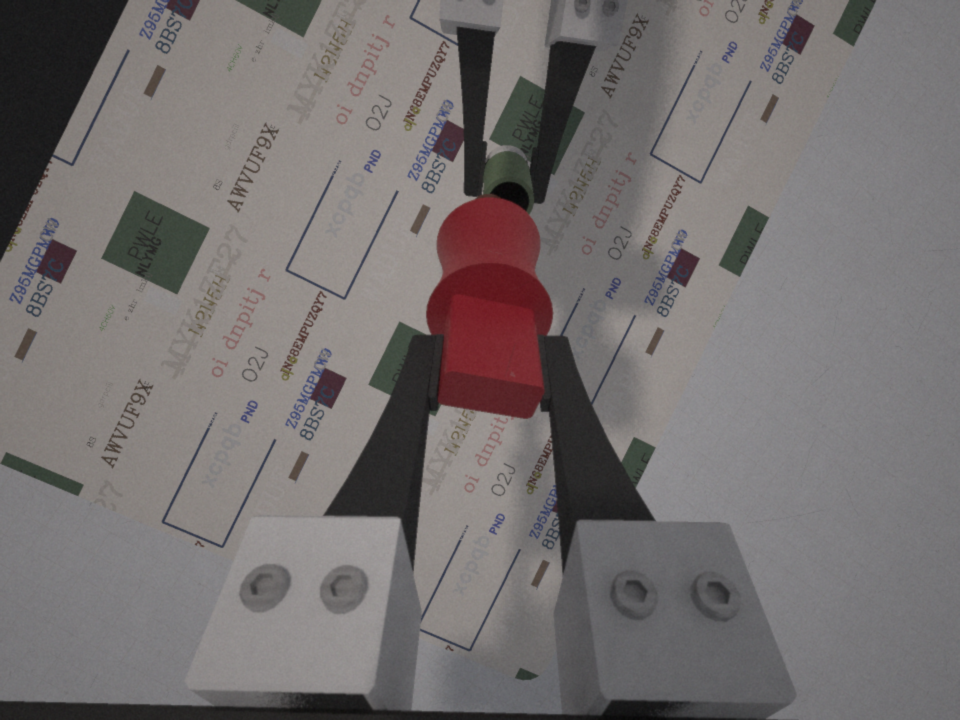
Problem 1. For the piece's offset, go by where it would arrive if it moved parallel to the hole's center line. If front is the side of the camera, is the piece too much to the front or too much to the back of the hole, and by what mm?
Too much to the front, 2.1 mm.

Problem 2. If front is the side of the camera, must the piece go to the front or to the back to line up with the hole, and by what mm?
To the back, 2.1 mm.

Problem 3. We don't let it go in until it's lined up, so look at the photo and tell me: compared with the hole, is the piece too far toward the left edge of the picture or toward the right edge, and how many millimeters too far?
Toward the left edge, 6.3 mm

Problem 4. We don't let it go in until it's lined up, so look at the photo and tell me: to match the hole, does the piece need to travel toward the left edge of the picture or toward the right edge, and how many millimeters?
Toward the right edge, 6.3 mm

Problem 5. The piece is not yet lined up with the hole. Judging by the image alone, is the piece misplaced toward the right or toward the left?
Toward the left
